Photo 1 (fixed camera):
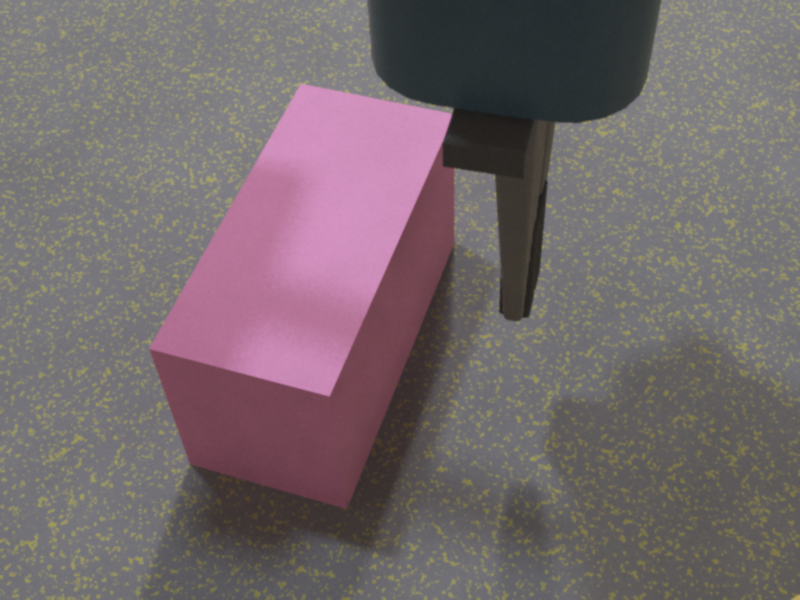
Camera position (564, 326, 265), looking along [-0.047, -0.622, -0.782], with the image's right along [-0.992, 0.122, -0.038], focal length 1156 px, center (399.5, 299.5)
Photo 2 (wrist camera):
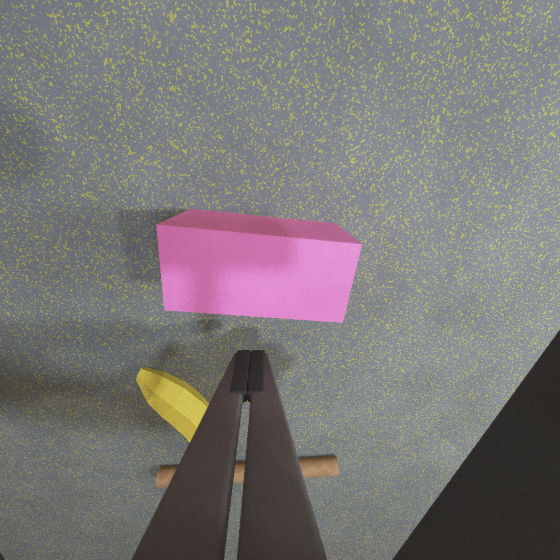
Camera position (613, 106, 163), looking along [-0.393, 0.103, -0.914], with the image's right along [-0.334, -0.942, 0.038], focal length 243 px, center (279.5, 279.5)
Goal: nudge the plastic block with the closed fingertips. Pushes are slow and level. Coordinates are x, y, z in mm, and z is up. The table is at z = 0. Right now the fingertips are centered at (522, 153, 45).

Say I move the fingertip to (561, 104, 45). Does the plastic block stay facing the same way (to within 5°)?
No.
